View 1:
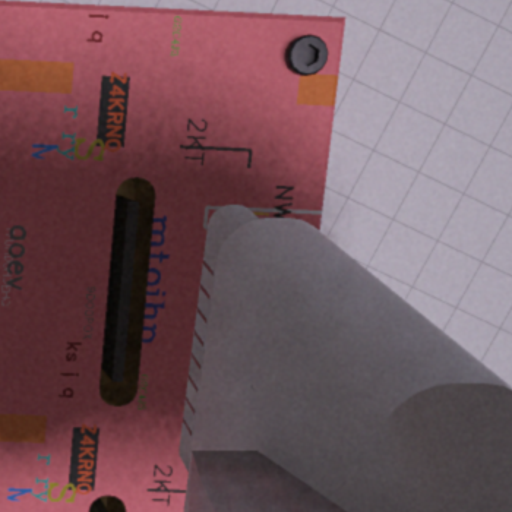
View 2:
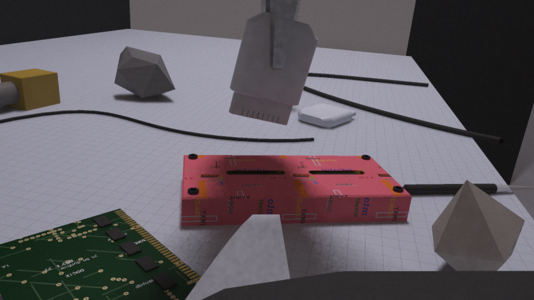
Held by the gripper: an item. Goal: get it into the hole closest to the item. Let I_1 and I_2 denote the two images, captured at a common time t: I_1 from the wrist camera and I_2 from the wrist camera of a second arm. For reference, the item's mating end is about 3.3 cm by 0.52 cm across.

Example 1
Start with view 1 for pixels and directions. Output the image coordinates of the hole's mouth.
(126, 294)
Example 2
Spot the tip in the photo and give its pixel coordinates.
(214, 341)
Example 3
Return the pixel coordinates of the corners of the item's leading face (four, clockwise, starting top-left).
(209, 206), (256, 206), (219, 463), (176, 463)
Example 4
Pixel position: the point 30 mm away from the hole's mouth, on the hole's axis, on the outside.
(189, 340)
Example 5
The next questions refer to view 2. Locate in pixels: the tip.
(258, 118)
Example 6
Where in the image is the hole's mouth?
(255, 172)
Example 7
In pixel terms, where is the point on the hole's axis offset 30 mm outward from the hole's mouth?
(259, 121)
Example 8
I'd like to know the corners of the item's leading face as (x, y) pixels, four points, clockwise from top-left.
(228, 110), (285, 123), (287, 125), (229, 113)
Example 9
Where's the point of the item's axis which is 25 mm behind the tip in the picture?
(271, 73)
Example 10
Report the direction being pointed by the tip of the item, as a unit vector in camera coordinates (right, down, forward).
[-0.27, 0.92, 0.30]
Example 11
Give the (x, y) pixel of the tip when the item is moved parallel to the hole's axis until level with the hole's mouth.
(254, 170)
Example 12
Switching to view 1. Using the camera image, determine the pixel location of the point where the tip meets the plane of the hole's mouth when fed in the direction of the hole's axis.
(145, 293)
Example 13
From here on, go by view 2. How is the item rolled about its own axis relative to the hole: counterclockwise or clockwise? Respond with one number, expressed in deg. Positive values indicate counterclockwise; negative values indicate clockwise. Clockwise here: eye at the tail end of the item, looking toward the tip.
2
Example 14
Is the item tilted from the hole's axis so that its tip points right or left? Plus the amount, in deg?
left, 12°
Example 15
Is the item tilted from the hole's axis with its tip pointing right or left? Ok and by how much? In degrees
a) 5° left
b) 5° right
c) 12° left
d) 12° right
c
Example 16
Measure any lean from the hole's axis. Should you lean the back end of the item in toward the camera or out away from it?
toward
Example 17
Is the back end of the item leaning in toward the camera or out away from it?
away
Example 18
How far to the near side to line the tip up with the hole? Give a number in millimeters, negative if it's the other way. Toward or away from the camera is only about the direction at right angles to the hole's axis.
2.6
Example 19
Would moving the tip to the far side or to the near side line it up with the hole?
near side
